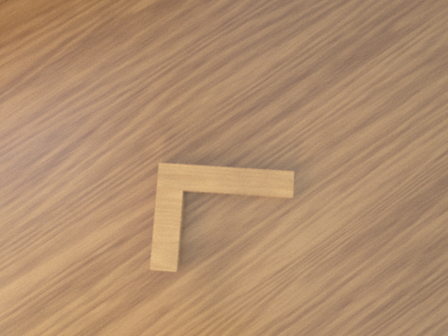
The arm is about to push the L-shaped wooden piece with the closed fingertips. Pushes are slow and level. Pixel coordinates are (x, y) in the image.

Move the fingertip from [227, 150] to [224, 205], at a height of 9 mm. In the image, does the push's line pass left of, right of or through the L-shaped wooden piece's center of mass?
Right of it

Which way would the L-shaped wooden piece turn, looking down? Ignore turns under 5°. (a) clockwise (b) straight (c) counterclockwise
a
